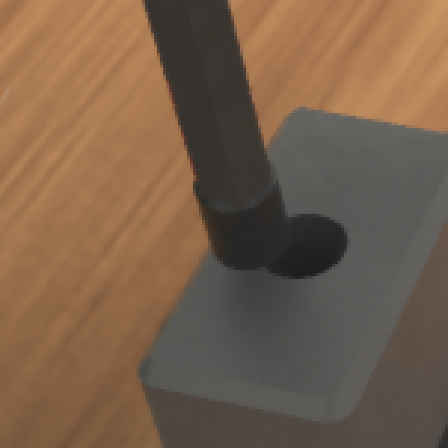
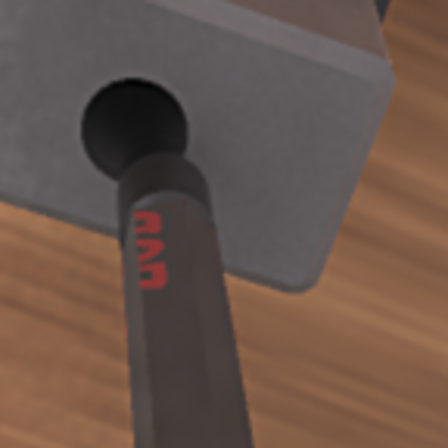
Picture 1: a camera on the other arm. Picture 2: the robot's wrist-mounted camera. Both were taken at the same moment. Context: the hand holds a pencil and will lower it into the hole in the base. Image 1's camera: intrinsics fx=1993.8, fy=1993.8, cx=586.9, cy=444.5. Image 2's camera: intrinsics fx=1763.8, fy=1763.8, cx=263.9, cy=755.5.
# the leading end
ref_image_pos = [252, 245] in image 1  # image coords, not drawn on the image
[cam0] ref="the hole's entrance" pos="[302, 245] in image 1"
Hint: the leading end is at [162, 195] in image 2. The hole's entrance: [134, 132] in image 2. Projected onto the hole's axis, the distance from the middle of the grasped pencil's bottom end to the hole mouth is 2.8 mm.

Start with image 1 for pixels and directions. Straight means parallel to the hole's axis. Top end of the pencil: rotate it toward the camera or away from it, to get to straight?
Away

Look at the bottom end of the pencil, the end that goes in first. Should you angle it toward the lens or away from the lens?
toward

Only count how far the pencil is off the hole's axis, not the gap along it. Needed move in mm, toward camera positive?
-1.3 mm

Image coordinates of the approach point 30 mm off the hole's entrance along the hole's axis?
[253, 20]

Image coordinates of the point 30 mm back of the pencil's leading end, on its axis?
[194, 29]

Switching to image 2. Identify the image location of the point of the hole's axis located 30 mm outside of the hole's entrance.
[124, 273]

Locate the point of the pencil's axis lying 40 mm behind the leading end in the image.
[188, 407]

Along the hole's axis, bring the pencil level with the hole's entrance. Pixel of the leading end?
[163, 183]

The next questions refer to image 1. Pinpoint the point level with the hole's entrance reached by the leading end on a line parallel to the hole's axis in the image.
[256, 264]
